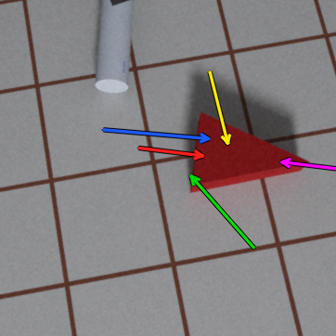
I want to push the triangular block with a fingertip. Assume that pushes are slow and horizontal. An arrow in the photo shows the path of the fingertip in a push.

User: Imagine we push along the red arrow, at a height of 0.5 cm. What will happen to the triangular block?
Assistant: It slides along with almost no turn.
